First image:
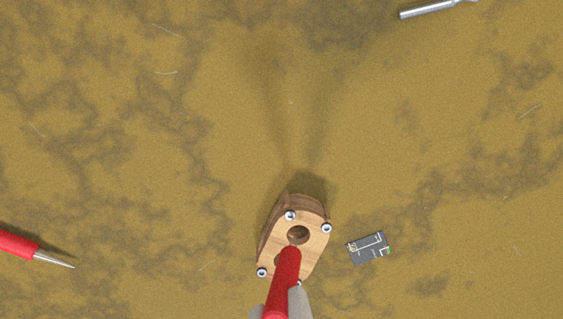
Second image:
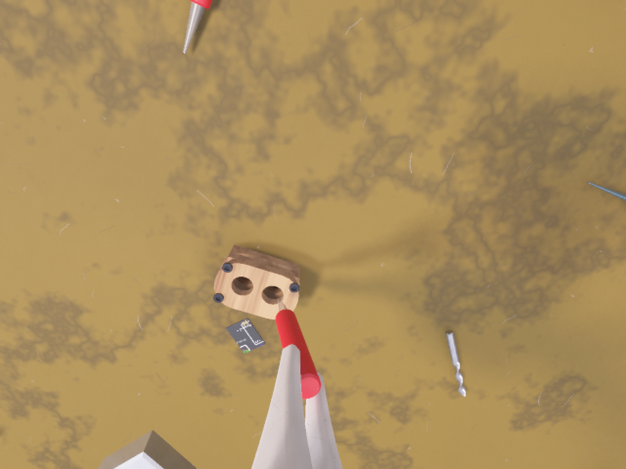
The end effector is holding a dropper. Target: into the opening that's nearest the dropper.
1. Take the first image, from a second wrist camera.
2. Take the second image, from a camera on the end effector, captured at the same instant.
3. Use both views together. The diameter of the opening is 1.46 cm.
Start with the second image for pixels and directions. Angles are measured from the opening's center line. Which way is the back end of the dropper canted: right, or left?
It's canted right.
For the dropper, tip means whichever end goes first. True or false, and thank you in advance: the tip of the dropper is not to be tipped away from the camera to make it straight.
True
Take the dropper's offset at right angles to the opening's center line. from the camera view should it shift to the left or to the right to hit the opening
to the left
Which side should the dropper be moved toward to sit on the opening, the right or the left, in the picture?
left
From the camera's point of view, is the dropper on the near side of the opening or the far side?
The near side.
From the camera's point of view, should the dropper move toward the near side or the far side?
Toward the far side.
